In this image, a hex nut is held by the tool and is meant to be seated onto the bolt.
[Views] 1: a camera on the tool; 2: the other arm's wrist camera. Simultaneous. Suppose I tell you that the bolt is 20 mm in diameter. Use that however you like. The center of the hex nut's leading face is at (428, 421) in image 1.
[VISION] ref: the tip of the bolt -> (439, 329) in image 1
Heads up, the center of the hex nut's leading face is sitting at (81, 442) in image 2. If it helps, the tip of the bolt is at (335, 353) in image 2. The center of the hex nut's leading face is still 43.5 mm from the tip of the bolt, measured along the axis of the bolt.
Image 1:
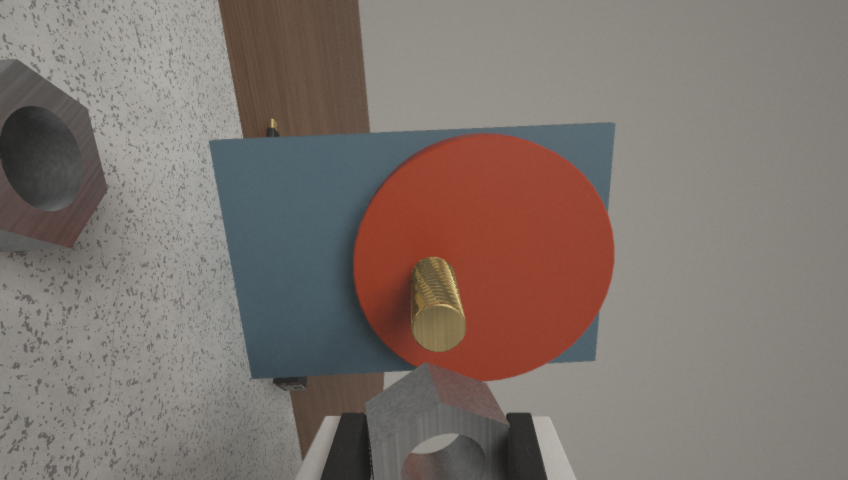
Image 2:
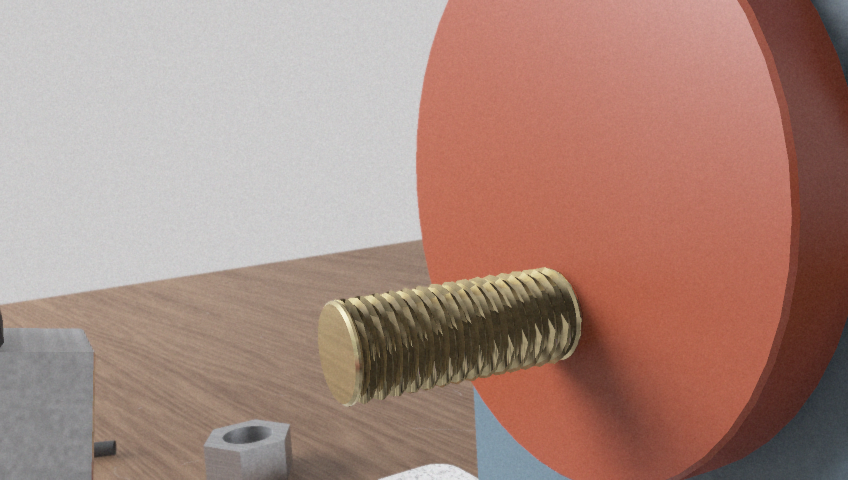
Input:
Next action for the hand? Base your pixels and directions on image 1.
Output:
Swing the hex nut's tail end 10° left, pivoting on its leading end. Shift the hex nut 6 mm right and 3 mm closer to the camera. Then guide it straight on.
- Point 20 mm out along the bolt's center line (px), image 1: (443, 360)
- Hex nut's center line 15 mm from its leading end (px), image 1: (441, 464)
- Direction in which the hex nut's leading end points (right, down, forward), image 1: [-0.20, -0.29, 0.93]
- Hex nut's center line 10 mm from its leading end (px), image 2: (8, 446)
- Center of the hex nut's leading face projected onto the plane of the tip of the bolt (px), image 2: (344, 388)
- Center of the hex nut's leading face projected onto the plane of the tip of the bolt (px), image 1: (423, 338)
